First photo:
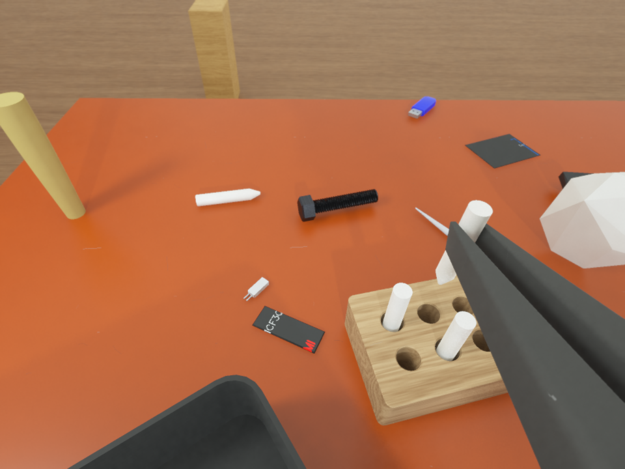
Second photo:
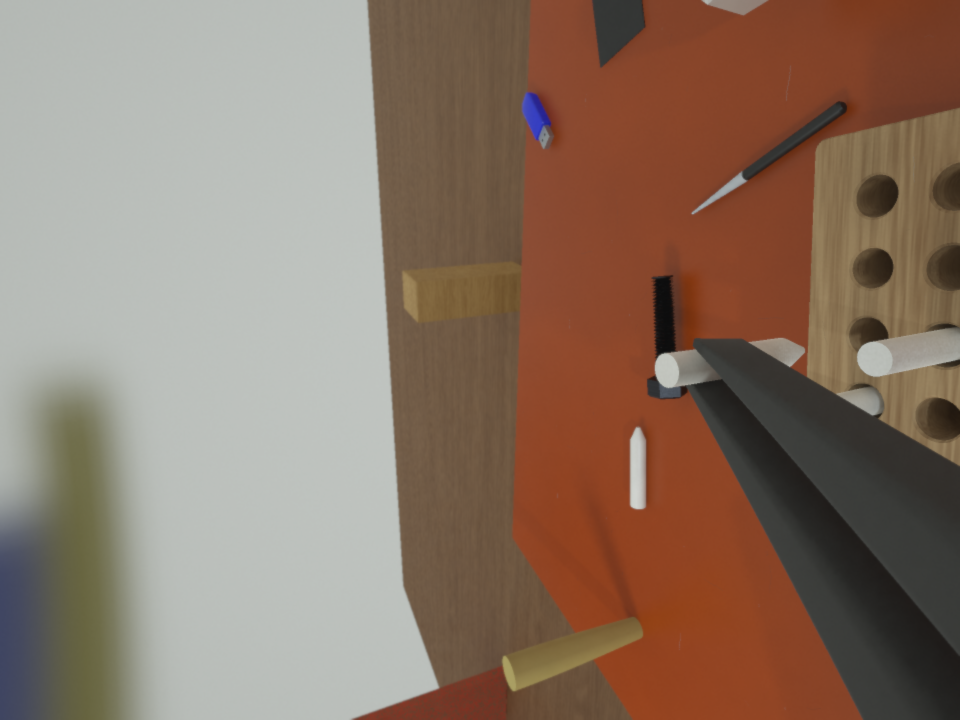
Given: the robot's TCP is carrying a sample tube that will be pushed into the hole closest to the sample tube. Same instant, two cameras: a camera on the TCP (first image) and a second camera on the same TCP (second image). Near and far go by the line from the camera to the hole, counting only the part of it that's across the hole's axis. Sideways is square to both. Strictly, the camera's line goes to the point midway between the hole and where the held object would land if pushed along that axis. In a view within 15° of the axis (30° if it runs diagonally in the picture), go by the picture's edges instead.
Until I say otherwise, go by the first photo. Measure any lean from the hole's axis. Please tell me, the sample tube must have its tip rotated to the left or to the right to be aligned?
To the right.

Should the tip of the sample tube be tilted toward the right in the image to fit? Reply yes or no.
yes

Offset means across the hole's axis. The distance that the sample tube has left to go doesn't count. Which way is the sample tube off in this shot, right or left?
It's off to the left.
